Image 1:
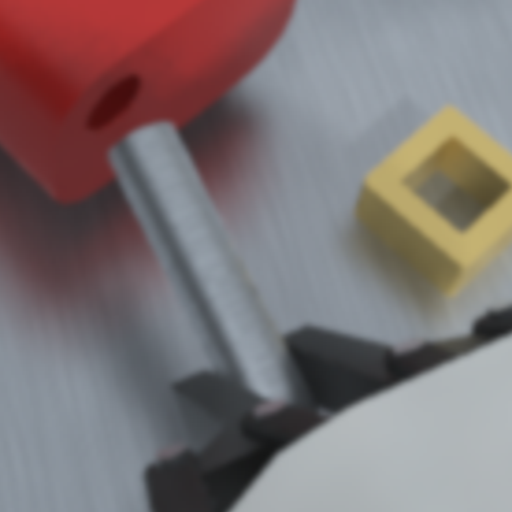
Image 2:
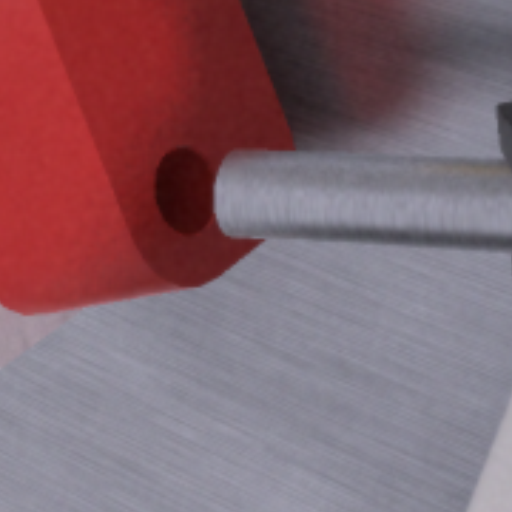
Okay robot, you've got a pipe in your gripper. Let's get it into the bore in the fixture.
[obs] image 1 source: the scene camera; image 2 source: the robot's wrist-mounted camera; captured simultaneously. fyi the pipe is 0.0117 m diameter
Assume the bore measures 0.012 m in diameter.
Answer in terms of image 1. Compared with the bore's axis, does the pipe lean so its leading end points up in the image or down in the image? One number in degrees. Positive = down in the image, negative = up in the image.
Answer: -19

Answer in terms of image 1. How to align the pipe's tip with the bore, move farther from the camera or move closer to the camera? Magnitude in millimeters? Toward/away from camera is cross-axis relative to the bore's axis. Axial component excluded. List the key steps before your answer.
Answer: Image 1: leading end at (140, 142), bore at (114, 104)
Image 2: leading end at (235, 192), bore at (187, 190)
Let g be the gap along the axis, d the offset away from image 1's camera, and s the offset downward in image 1
s ≈ 1.7 mm
In image 1 it looks 7.2 mm out along the axis: 0.93 g + 0.37 d = 7.2
In image 2 it looks 1.7 mm across the axis (down is positive): -0.65 d + 0.76 s = 1.7
Solving: g = 8.0 mm, d = -0.6 mm
Answer: Farther, 0.6 mm

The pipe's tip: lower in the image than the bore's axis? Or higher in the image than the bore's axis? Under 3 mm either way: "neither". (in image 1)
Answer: neither
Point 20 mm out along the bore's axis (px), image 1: (199, 184)
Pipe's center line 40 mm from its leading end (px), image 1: (251, 361)
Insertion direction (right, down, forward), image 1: [-0.68, -0.65, 0.33]
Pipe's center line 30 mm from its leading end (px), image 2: (442, 202)
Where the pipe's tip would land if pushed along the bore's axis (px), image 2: (192, 202)
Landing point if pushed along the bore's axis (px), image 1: (106, 110)
